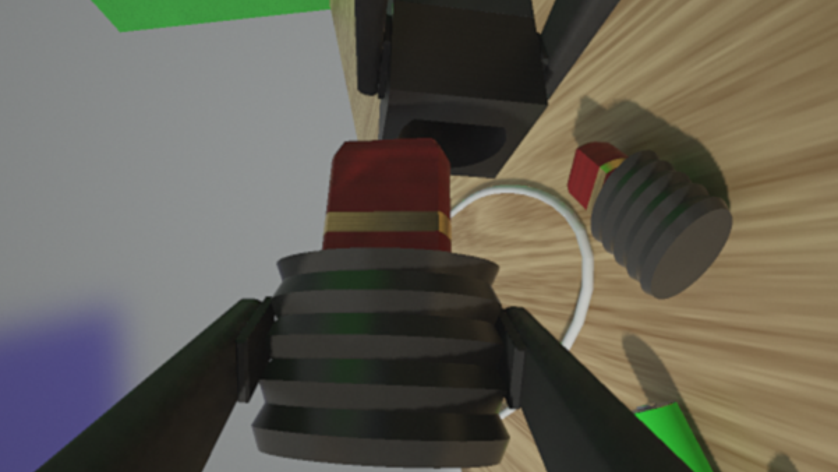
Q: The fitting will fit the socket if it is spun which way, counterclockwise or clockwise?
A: clockwise
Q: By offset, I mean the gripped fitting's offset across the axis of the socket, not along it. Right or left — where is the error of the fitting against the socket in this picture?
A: Left
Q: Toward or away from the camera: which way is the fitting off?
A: Toward the camera
